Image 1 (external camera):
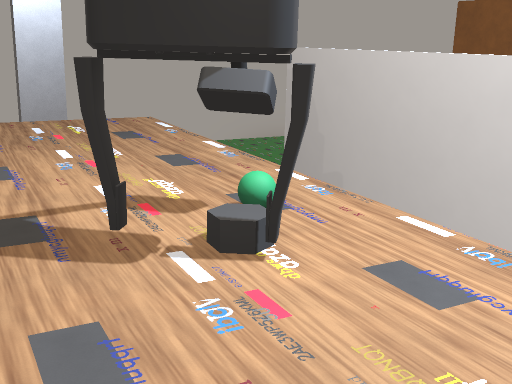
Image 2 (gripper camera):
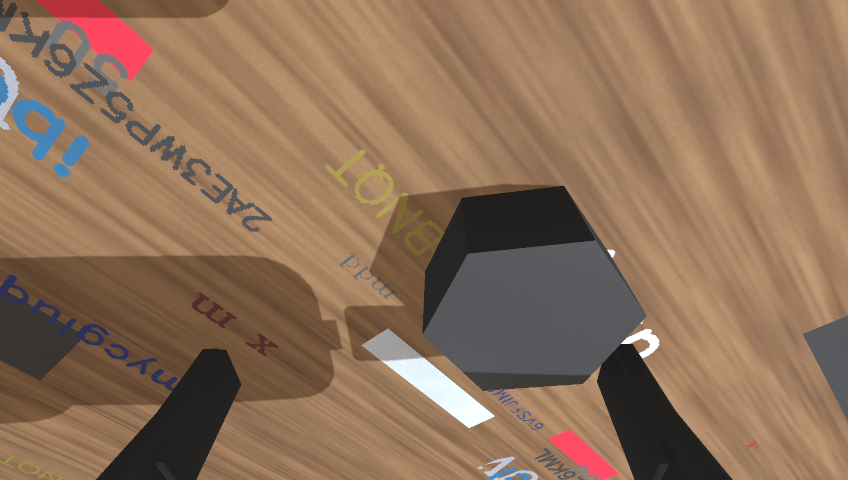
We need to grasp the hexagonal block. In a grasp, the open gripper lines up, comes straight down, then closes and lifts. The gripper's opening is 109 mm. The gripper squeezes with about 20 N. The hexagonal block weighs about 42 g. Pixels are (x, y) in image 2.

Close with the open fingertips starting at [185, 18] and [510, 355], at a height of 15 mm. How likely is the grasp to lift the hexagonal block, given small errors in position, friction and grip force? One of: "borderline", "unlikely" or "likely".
unlikely
